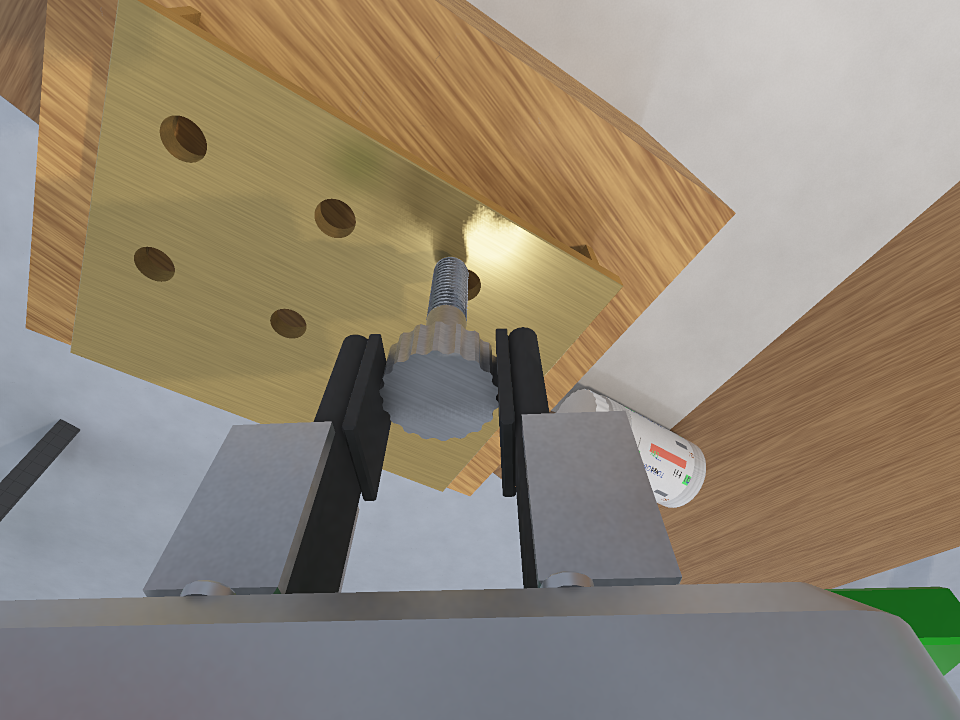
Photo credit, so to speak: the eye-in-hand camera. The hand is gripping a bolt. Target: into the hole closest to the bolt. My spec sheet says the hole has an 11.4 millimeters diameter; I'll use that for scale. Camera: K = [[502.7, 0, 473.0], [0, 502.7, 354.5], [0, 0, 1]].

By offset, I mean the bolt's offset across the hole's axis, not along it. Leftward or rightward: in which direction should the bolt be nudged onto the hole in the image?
Rightward
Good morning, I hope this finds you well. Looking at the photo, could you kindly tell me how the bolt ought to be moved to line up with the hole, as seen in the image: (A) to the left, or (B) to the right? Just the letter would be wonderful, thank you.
B
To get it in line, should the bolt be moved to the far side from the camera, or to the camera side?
To the far side from the camera, 6.9 mm.
